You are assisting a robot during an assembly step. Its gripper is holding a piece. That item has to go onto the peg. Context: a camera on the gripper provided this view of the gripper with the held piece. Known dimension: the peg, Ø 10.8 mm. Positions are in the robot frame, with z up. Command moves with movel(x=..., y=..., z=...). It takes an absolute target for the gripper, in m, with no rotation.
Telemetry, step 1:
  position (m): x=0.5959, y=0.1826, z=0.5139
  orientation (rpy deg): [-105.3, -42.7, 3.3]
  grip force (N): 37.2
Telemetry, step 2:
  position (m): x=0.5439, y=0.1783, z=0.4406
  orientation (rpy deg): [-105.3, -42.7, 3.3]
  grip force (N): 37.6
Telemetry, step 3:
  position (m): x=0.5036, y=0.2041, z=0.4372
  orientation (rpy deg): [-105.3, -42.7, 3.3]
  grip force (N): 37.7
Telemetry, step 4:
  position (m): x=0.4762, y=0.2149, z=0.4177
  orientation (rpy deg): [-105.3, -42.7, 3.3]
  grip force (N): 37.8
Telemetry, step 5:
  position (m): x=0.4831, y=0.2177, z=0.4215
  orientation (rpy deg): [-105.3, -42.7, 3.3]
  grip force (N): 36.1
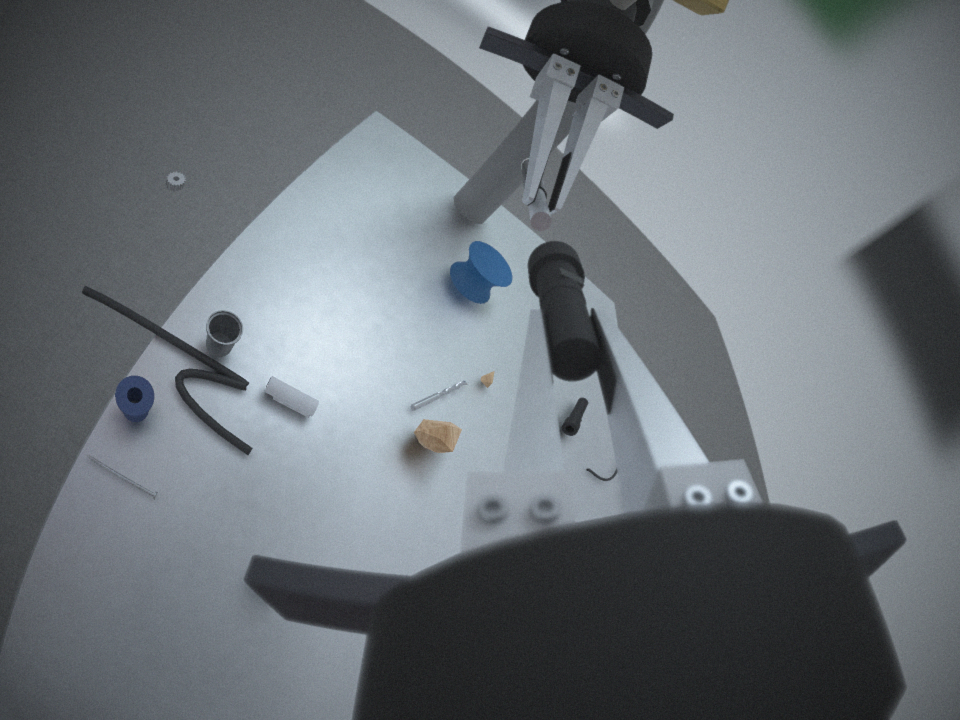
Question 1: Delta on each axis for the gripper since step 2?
x=-0.0608, y=0.0394, z=-0.0191
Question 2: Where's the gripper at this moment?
x=0.4831, y=0.2177, z=0.4215
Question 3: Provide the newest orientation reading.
[-105.3, -42.7, 3.3]
